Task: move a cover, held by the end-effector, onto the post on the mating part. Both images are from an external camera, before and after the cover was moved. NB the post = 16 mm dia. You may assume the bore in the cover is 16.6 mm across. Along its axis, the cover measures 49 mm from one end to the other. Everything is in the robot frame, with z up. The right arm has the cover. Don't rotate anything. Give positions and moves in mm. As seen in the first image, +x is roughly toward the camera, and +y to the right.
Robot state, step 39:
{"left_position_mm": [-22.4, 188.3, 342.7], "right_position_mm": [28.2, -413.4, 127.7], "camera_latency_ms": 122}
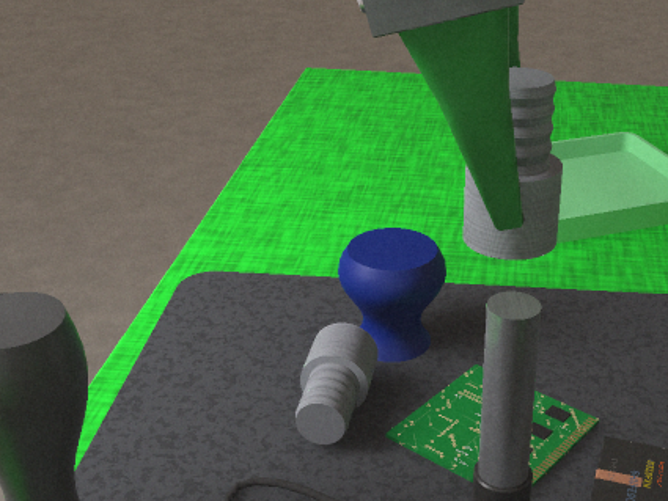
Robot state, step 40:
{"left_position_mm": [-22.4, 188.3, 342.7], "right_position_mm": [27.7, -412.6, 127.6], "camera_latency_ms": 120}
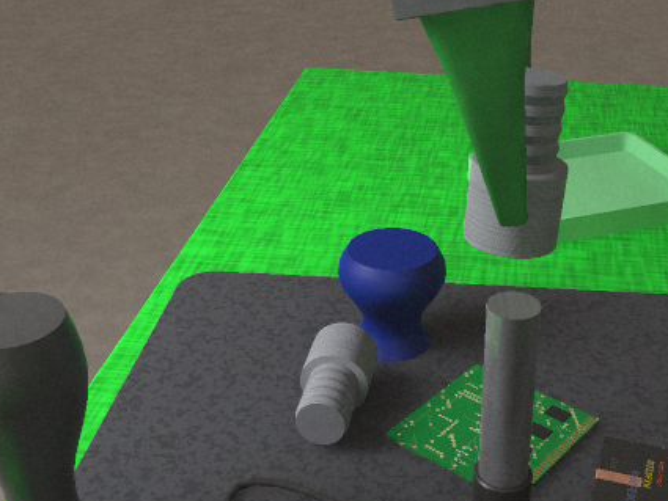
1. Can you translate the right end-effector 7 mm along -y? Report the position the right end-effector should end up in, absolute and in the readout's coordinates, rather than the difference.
[27.7, -419.6, 127.6]

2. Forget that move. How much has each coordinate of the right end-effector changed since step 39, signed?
[-0.5, 0.8, -0.1]
